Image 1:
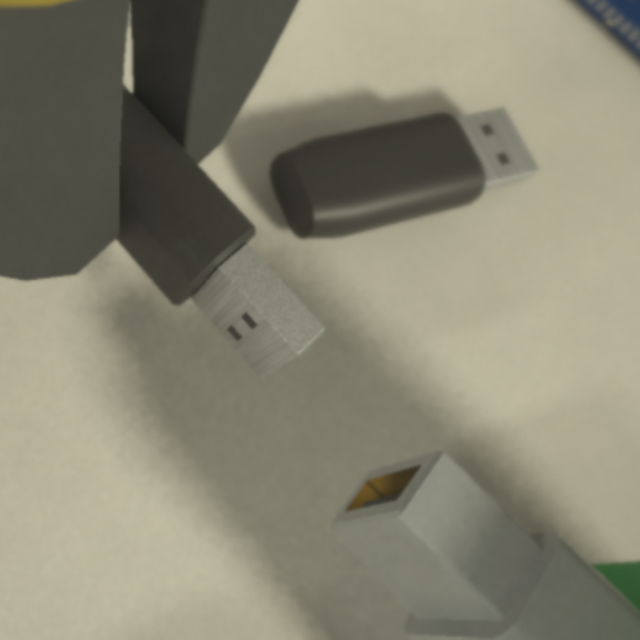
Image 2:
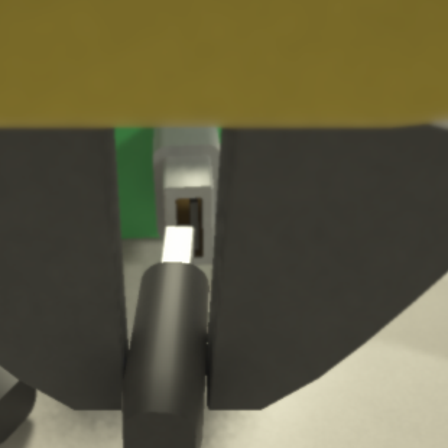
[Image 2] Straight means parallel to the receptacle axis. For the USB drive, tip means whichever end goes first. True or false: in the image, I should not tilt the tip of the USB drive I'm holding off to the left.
False
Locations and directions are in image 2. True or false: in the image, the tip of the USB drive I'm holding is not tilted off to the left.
True
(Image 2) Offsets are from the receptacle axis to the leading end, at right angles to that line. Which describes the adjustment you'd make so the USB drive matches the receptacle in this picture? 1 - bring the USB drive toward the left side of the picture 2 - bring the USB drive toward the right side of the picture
2
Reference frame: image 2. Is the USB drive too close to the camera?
Yes.
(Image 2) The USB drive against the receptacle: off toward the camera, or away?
toward the camera
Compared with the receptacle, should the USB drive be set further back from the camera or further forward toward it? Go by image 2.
Further back
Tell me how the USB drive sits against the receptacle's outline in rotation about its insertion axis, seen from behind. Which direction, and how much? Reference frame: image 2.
Clockwise, 3 degrees
